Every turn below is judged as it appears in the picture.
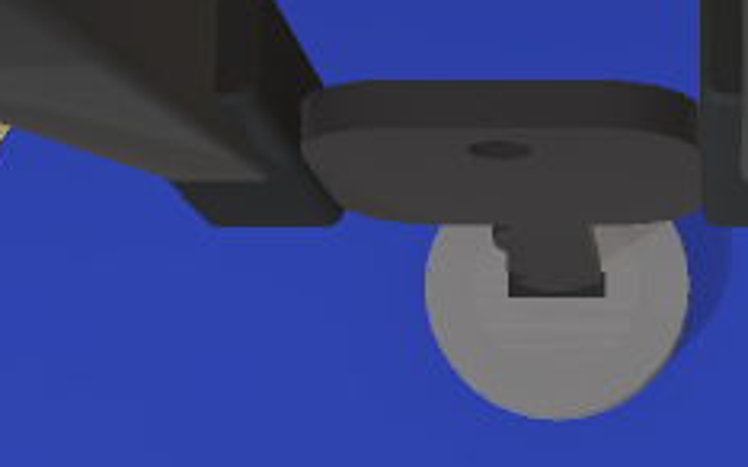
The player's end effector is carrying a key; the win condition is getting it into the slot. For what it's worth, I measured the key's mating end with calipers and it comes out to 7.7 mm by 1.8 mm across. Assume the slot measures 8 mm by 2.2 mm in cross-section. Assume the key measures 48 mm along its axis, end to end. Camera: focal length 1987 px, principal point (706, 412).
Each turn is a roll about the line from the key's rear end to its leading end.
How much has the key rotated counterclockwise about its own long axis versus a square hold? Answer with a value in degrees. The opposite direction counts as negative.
0
